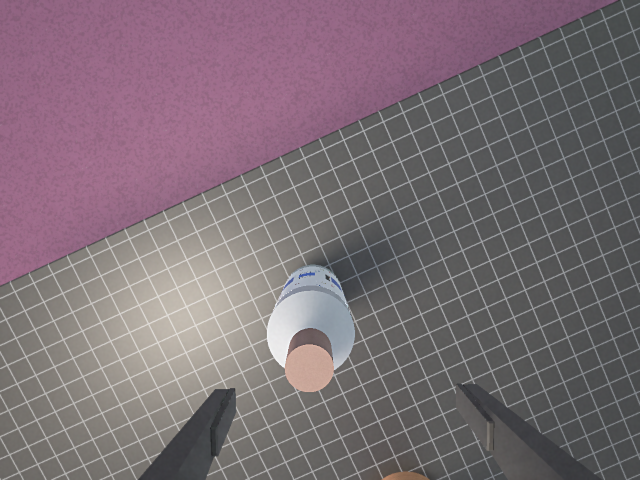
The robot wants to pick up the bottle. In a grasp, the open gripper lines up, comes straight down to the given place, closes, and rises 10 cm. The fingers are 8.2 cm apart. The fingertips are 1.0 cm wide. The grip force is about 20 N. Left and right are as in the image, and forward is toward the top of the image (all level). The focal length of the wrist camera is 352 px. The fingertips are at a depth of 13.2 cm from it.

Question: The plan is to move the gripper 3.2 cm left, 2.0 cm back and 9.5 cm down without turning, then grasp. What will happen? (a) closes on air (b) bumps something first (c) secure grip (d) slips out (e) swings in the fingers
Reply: c

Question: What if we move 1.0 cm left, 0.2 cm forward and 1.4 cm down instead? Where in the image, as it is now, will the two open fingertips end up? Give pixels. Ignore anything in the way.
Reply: (219, 378) and (418, 374)

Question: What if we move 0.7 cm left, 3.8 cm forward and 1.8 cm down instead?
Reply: (226, 289) and (422, 285)

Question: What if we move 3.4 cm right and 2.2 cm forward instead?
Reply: (327, 341) and (548, 337)

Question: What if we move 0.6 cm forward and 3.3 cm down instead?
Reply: (252, 351) and (428, 348)

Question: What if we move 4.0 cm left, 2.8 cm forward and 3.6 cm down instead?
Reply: (167, 302) and (342, 299)

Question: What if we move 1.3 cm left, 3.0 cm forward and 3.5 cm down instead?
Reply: (224, 299) and (399, 296)

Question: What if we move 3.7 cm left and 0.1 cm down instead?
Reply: (138, 399) and (357, 394)

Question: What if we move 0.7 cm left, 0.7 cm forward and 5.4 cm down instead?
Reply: (245, 332) and (401, 329)
